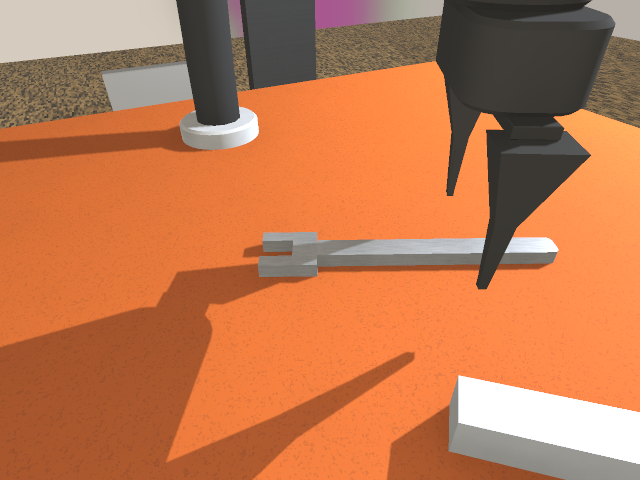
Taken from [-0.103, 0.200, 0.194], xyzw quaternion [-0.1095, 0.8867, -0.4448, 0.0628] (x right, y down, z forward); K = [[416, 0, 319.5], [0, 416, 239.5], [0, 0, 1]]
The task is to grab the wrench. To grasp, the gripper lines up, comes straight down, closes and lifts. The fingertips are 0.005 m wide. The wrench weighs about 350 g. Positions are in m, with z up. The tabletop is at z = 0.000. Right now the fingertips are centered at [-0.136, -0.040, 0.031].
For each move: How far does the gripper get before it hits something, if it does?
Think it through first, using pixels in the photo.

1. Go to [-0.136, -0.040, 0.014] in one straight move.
Path of the gripper's tip: [462, 234] to [458, 254]
Height above the table: 0.031 m to 0.014 m
Nothing is in the way.
Answer: All the way
